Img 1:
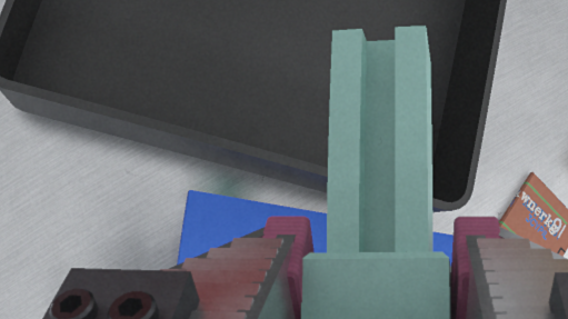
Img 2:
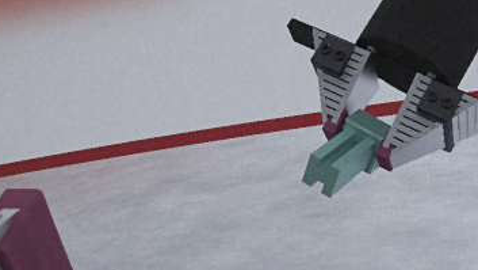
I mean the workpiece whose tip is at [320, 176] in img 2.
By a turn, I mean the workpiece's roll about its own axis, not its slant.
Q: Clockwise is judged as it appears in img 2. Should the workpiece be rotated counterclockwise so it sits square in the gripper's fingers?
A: yes
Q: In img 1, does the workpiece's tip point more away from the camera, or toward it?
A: away
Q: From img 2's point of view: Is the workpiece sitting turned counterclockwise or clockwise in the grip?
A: clockwise
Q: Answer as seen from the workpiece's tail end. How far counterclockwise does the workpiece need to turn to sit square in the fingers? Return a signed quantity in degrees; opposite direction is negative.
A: -5
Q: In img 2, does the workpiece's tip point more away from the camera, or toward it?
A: toward
